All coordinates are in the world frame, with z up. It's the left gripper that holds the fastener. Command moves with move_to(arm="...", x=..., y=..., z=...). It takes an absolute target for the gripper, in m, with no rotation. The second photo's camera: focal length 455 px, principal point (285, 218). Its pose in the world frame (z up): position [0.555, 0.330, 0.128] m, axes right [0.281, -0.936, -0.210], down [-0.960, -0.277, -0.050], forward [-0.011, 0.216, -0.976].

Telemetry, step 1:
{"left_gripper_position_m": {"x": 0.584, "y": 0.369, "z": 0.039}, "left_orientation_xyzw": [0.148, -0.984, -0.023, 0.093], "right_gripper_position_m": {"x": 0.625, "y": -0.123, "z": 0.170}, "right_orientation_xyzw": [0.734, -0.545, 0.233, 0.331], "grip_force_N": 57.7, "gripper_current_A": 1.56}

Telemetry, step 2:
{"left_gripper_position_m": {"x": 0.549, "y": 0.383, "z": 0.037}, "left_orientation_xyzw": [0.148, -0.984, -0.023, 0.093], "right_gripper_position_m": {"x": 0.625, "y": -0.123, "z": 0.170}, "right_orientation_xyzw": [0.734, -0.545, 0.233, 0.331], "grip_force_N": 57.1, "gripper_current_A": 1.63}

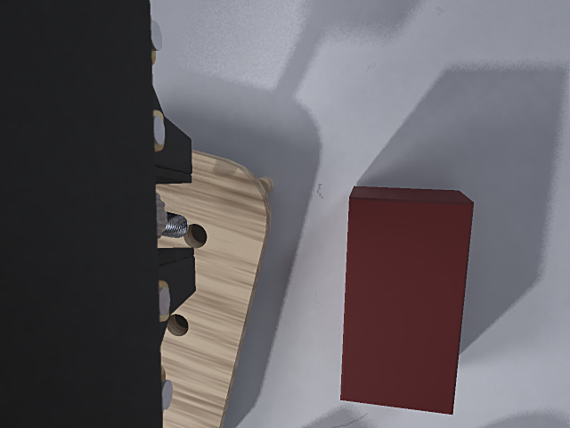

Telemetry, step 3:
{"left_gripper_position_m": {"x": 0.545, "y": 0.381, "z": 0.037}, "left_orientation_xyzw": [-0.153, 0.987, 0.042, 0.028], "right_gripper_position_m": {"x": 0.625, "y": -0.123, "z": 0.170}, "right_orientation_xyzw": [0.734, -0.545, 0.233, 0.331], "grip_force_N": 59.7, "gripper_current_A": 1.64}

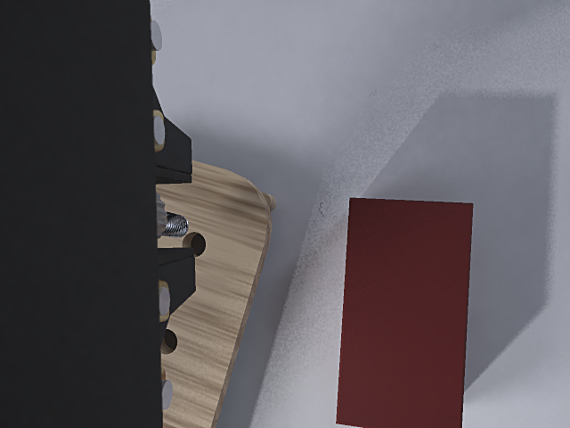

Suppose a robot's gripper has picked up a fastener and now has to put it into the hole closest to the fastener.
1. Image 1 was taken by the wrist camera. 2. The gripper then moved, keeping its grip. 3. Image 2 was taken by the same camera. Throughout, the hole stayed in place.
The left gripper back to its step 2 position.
move_to(arm="left", x=0.549, y=0.383, z=0.037)
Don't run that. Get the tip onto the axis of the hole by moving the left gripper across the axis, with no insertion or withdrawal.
move_to(arm="left", x=0.541, y=0.379, z=0.037)
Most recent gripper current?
1.64 A
